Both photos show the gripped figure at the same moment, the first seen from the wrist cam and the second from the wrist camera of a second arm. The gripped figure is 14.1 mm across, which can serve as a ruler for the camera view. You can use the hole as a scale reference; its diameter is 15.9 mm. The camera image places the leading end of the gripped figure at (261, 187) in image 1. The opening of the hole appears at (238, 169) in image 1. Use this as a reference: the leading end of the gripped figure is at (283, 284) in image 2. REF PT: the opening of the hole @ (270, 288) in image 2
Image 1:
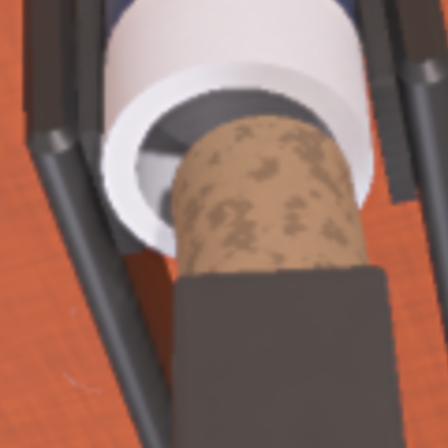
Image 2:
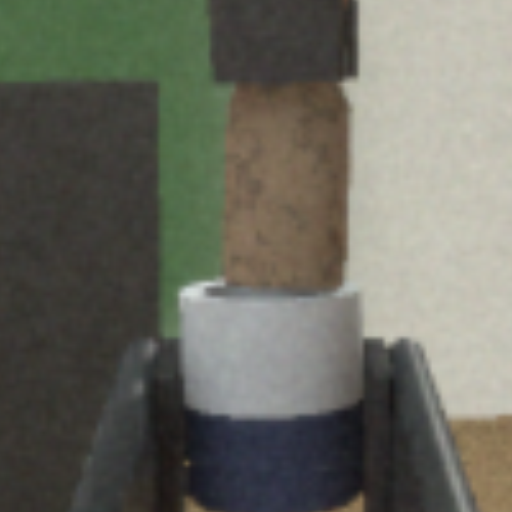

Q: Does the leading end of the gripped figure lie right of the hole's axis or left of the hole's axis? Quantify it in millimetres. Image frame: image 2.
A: right, 1.5 mm

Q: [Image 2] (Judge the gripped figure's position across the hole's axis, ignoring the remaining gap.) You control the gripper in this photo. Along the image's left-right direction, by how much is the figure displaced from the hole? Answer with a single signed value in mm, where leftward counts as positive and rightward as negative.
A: -1.5 mm

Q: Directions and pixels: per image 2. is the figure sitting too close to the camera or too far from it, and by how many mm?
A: too close to the camera, 1.6 mm

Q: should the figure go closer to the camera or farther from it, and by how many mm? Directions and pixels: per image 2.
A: farther from the camera, 1.6 mm

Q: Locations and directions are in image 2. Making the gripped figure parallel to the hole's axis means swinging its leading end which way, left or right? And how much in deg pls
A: right, 3°

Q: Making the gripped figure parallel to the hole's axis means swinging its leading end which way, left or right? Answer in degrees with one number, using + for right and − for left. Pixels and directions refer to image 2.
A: 3

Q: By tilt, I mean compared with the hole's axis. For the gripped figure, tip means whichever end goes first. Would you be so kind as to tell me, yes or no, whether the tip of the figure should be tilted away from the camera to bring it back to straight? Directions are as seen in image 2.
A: Yes

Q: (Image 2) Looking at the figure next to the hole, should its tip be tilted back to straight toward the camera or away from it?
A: Its tip should be tilted back away from the camera.

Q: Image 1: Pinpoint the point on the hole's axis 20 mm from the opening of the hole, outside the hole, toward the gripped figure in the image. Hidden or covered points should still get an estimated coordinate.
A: (246, 353)

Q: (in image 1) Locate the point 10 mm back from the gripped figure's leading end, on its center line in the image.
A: (273, 269)

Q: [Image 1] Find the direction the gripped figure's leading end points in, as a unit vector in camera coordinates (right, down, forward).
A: [-0.11, -0.66, 0.74]

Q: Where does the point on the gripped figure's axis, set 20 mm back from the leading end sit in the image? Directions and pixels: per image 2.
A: (289, 107)

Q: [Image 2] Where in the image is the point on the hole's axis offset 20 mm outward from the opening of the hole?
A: (266, 113)

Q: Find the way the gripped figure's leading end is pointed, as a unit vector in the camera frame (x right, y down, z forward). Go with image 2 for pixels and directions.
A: [-0.03, 1.00, 0.04]

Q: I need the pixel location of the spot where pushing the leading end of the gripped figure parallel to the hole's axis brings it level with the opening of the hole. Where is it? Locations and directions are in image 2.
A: (283, 290)

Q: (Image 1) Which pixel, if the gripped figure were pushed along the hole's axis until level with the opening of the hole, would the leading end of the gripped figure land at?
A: (261, 182)
